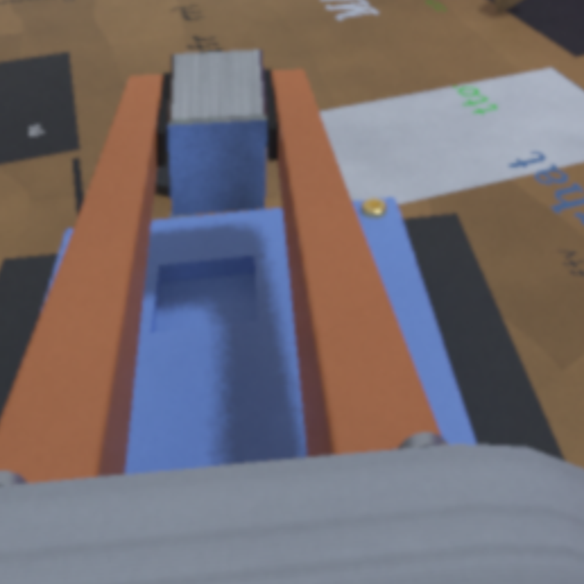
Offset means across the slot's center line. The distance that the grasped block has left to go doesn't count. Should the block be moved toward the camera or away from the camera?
toward the camera
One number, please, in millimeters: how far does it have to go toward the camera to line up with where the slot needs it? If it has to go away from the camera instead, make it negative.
+6.9 mm
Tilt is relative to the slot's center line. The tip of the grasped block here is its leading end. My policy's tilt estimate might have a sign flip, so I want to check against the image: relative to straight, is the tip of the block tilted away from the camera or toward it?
The tip is tilted away from the camera.
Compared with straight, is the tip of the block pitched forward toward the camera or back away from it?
The tip is pitched back away from the camera.
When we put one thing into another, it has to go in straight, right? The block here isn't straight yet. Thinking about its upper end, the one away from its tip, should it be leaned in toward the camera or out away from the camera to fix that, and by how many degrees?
Out away from the camera, 21 degrees.
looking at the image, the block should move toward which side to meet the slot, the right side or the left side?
the left side
